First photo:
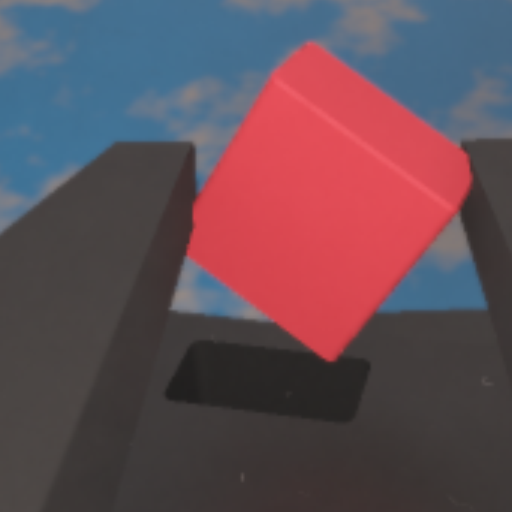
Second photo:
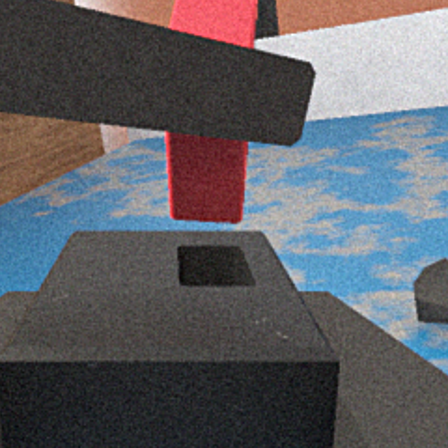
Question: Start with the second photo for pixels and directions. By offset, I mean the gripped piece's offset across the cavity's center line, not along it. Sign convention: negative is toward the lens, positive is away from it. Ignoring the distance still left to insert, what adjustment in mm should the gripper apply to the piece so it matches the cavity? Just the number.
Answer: 1.0
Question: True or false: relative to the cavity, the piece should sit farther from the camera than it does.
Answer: True
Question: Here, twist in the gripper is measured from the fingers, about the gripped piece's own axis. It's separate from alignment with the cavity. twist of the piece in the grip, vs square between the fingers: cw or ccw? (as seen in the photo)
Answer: cw
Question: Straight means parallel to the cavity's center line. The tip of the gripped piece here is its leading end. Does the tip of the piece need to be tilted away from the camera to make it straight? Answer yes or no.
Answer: no
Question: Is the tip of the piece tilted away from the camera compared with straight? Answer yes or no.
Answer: yes
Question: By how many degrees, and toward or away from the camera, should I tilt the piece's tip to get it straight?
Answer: 33 degrees, toward the camera.
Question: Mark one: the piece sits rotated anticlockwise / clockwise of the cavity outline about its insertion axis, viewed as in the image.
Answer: clockwise
